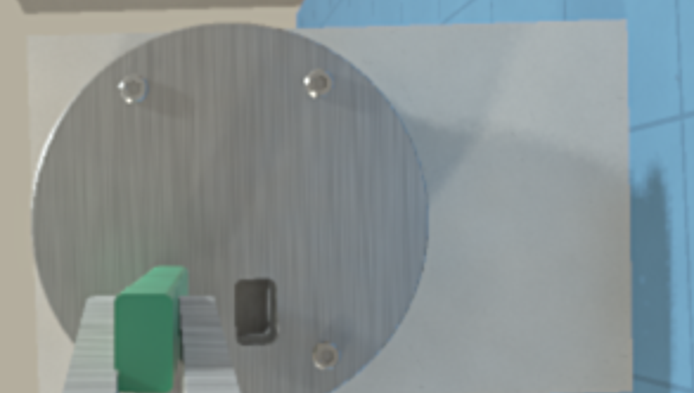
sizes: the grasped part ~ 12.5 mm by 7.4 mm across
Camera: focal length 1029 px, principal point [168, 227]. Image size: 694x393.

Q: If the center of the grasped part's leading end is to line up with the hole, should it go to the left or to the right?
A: right

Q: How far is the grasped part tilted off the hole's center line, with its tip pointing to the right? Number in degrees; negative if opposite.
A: 3

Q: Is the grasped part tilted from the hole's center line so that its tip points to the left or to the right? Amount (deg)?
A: right, 3 deg

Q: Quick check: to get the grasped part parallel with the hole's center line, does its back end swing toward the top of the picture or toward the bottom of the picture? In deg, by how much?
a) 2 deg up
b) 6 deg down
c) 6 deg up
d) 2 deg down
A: d

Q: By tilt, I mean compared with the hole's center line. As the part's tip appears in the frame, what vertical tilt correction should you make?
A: Tip tilted up

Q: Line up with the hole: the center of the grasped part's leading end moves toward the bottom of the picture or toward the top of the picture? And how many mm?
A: down, 3.7 mm

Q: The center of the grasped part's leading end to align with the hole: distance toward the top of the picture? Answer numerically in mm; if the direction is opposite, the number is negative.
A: -3.7

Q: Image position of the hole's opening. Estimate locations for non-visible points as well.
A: [256, 312]

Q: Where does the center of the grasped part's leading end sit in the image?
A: [170, 296]

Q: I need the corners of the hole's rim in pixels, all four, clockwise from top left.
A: [233, 279], [276, 278], [278, 344], [235, 346]

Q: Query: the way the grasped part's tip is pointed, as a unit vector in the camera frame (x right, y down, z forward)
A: [0.04, 0.00, 1.00]

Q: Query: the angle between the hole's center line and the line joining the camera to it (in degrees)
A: 9 deg

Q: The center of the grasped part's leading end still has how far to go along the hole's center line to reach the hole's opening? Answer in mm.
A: Can't tell exactly from nearly end-on: roughly 0 to 16 mm. A side view would settle it.

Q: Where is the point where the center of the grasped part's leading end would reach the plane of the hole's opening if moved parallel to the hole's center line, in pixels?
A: [170, 294]
